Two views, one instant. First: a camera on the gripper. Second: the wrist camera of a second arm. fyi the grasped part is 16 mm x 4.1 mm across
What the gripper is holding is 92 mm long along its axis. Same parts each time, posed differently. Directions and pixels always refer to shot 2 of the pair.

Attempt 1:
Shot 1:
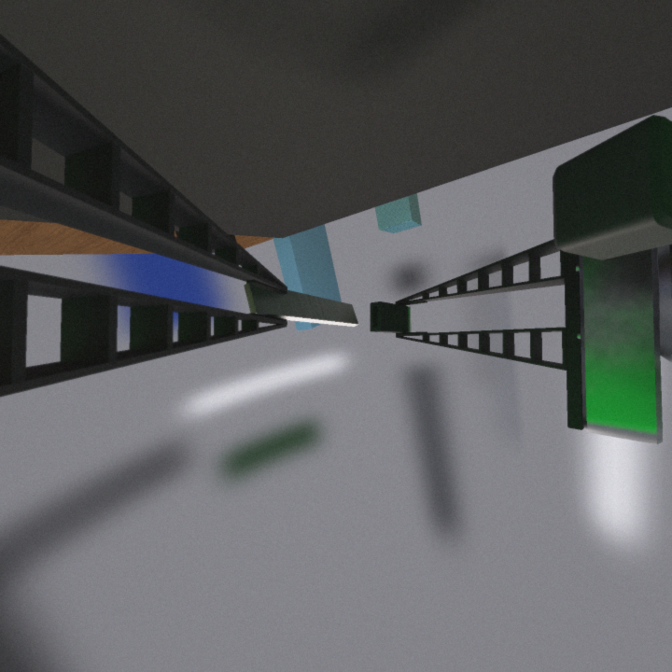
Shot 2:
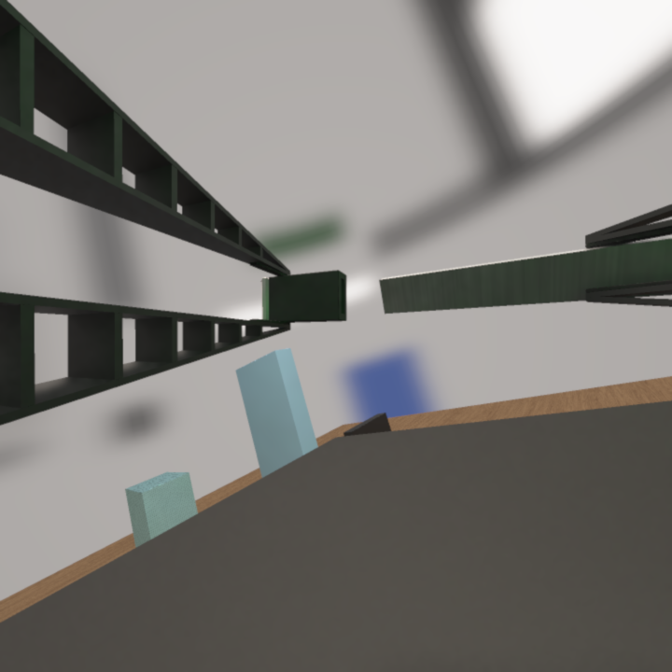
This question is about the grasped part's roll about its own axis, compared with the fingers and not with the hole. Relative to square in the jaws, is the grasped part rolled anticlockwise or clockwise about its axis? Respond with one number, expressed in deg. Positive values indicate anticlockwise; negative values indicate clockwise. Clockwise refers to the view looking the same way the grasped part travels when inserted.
20.4
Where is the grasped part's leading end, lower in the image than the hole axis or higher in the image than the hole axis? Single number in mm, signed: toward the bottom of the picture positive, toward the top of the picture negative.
1.1
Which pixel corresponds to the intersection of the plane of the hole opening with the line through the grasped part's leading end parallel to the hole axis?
[347, 298]
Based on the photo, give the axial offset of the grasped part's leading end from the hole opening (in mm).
17.8 mm

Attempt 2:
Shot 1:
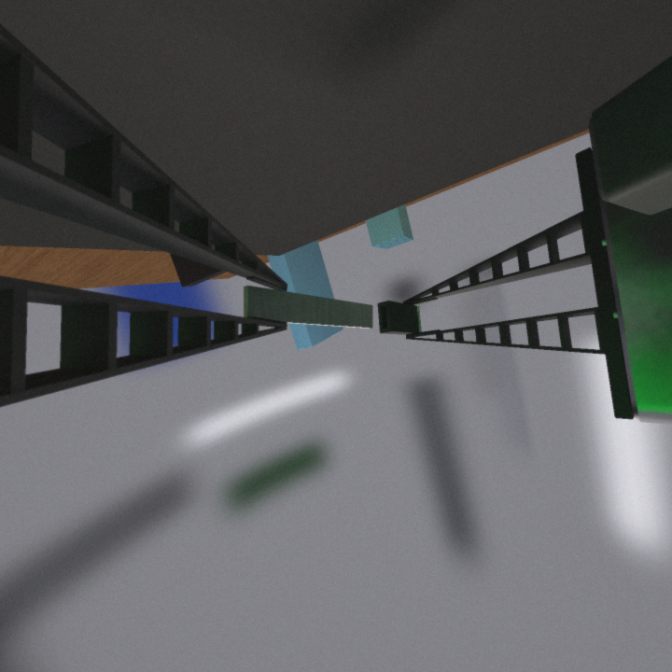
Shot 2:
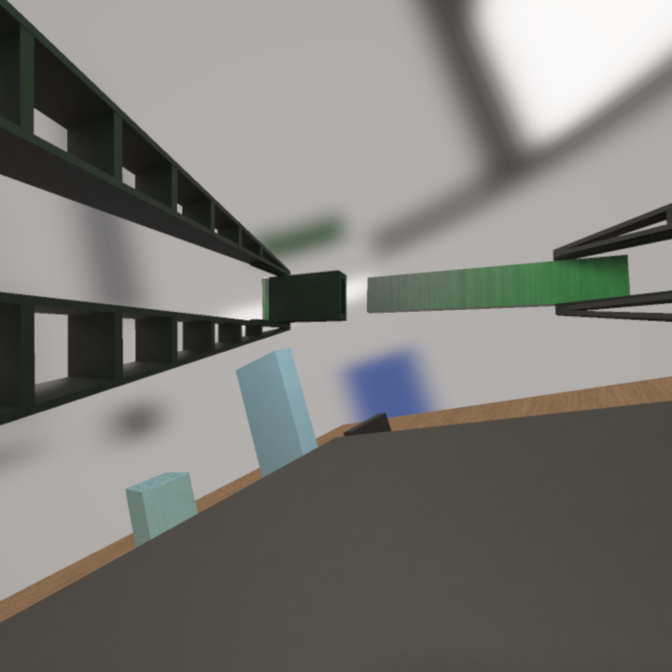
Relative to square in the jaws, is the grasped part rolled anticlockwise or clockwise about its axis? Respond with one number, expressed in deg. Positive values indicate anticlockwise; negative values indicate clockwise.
0.0
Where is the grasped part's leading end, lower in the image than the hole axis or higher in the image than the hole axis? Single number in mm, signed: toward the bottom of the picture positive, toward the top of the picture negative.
0.4
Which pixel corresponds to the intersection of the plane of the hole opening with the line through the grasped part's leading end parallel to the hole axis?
[345, 297]
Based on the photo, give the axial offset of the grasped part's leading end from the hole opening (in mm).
11.3 mm

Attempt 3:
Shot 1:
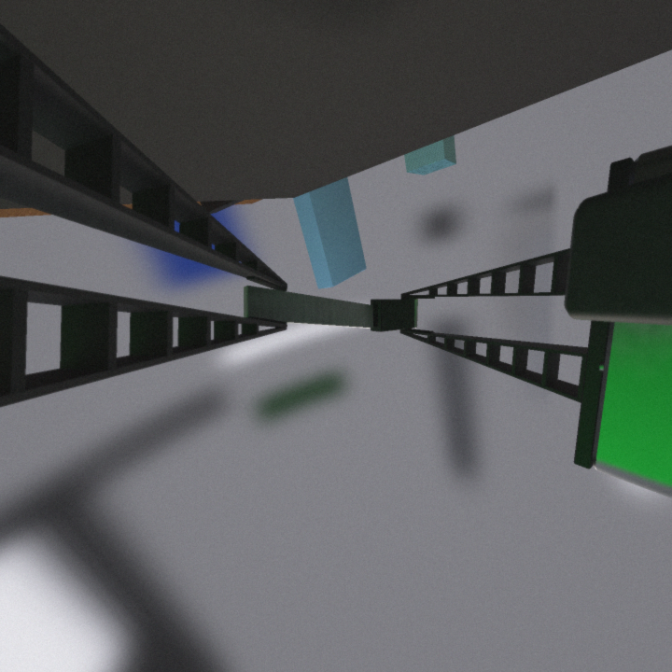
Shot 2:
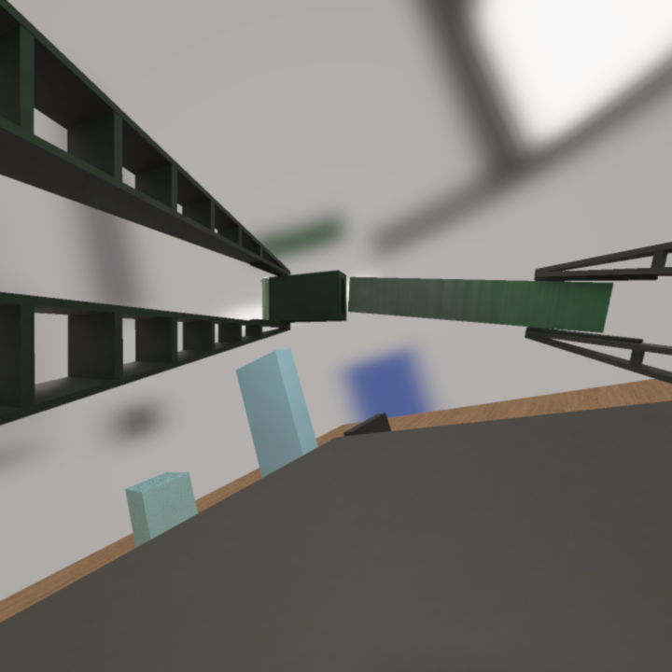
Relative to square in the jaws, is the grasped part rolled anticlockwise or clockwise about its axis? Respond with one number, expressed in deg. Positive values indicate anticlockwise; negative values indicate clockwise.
1.1
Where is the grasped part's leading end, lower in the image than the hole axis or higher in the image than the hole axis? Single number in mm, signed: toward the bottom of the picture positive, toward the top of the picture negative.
-0.6
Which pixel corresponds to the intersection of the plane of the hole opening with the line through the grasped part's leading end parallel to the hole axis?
[344, 294]
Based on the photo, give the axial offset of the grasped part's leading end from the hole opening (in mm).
3.1 mm
